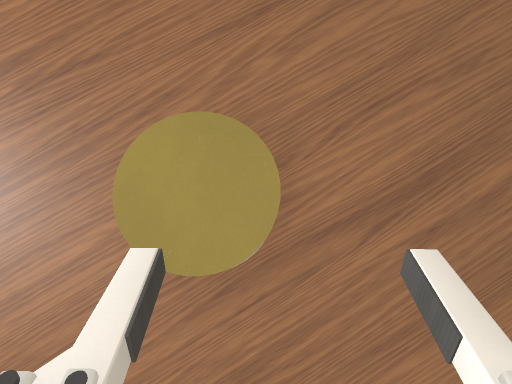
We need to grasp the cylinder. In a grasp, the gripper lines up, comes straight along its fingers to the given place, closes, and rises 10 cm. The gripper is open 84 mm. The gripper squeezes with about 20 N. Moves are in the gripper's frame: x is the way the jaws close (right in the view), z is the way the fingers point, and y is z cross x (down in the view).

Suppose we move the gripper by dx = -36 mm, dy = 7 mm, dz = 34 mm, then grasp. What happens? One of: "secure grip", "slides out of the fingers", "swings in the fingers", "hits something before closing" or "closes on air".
secure grip

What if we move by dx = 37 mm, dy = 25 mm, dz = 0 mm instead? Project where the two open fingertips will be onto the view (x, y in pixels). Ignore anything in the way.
(266, 310) and (483, 311)

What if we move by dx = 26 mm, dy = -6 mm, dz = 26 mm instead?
(241, 206) and (447, 207)

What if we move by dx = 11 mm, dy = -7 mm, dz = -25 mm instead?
(179, 300) and (478, 301)

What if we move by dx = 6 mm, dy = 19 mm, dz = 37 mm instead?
(201, 239) and (378, 240)
